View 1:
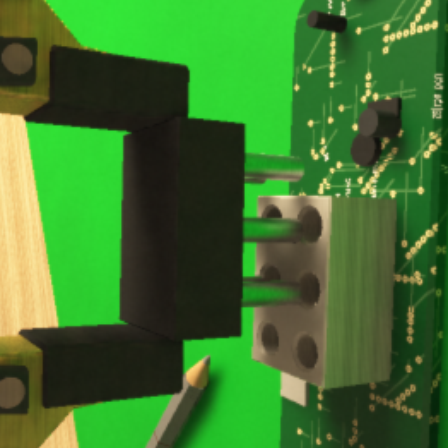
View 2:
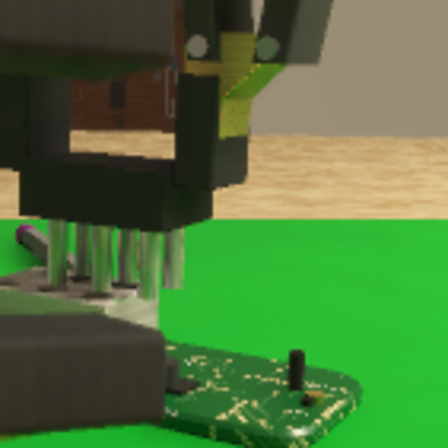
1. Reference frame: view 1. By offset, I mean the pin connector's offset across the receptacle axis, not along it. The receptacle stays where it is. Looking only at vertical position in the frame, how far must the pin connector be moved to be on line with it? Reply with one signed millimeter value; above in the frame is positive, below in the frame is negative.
-10.9 mm
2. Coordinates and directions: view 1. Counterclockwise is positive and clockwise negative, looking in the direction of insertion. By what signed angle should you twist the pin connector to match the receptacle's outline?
-2.2°
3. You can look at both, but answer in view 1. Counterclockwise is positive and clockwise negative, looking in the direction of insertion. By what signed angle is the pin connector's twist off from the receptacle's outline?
+2.2°
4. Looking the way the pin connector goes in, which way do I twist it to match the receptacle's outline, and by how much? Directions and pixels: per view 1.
Clockwise, 2.2°
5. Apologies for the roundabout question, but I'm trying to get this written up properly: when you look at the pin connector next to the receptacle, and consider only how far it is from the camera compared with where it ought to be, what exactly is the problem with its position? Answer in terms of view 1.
It's too far from the camera
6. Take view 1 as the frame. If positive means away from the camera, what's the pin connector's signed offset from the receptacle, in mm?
+2.3 mm
